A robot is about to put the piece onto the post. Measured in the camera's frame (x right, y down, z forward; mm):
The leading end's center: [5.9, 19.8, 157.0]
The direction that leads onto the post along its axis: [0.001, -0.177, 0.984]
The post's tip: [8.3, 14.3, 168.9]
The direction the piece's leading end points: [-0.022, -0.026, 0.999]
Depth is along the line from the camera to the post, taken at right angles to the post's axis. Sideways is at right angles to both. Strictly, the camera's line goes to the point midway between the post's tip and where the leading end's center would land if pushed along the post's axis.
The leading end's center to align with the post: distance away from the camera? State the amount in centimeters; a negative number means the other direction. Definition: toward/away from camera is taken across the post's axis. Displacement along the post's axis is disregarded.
-0.29

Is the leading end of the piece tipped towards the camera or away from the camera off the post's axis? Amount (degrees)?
away, 8°

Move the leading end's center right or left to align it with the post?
right

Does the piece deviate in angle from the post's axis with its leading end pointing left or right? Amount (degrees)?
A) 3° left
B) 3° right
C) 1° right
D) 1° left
A
